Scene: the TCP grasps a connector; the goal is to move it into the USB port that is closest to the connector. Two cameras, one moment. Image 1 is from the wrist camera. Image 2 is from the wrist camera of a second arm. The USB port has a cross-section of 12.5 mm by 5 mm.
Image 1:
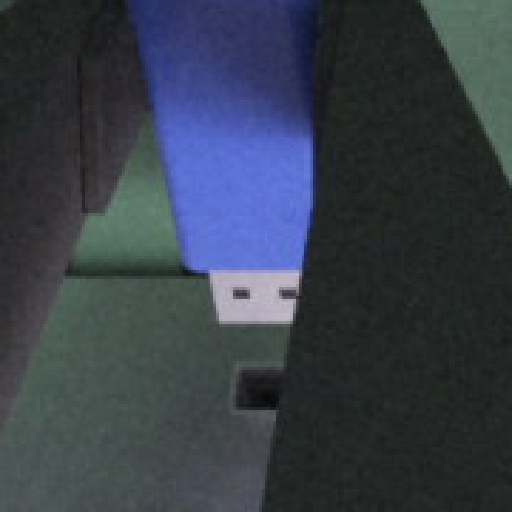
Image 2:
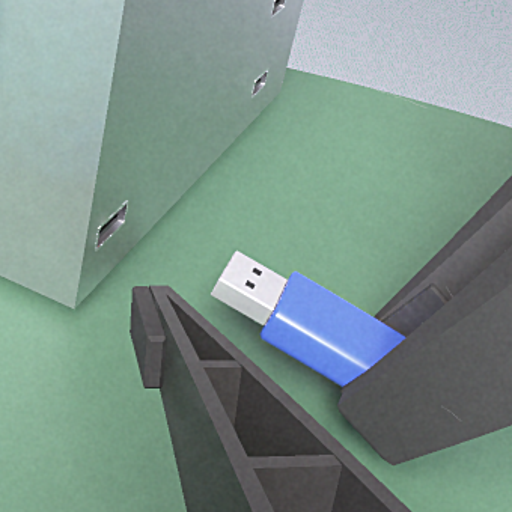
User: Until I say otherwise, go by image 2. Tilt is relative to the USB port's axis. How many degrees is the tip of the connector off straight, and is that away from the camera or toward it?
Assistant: 8°, toward the camera
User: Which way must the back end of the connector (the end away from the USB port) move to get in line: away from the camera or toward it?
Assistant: Toward it
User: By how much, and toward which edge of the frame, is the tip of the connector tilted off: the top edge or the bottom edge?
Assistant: 6° toward the top edge
